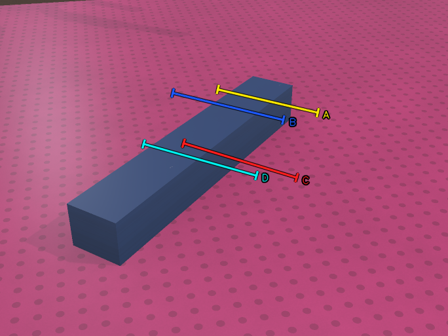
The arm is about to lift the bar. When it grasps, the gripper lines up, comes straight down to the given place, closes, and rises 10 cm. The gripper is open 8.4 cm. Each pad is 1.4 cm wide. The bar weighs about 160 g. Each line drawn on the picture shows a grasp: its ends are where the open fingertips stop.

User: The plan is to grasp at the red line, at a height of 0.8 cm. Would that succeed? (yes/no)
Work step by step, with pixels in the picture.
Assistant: Open fingertips: (183, 143) and (296, 177)
Way in: clear.
The fingers overlap it by 1.9 cm from their tips.
Width at the pads: 3.4 cm
Once gripped, the pads press on it about 5° from head-on.
Weight: about 160 g
Center of mass: (198, 153), 1.5 cm horizontally from the middle of where it's gripped
The pads can hold that.
Answer: yes
